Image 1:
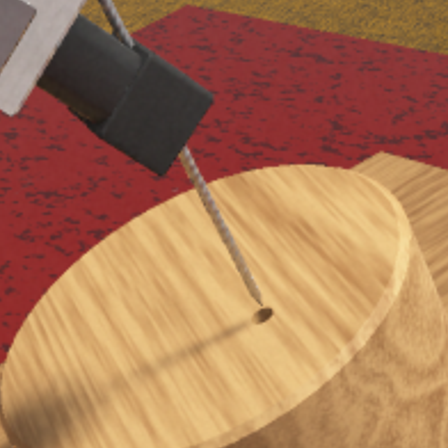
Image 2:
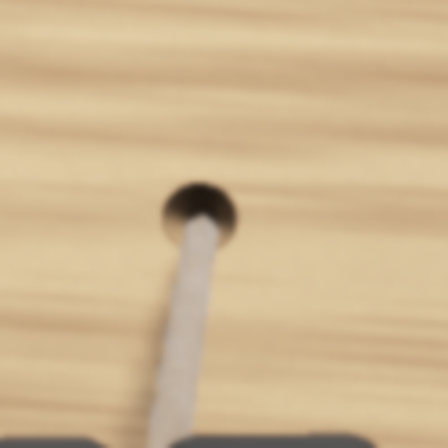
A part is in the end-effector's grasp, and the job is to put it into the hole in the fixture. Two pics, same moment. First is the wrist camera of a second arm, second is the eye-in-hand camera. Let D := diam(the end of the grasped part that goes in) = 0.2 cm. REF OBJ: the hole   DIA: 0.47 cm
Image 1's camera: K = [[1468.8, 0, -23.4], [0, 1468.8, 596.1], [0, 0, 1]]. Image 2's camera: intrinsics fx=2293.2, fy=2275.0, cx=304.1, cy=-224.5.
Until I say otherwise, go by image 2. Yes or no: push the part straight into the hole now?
Yes. It's lined up and straight, so slide it straight in.
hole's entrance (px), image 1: [262, 315]
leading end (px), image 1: [262, 306]
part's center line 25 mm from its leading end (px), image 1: [209, 204]
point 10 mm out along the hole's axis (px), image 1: [242, 276]
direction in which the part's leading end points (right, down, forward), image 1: [0.50, 0.63, 0.60]
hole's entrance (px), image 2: [199, 218]
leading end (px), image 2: [203, 217]
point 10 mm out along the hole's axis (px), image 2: [190, 277]
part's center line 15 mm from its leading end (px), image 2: [188, 312]
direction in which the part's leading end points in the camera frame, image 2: [0.01, -0.14, 0.99]
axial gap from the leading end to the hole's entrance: 2.2 mm
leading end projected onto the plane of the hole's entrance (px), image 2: [205, 206]
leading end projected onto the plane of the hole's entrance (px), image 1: [266, 314]

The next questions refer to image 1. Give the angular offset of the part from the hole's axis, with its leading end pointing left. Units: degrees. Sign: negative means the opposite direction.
0

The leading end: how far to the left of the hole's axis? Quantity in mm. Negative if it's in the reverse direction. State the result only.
-0.8

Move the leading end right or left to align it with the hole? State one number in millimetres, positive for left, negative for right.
+0.8
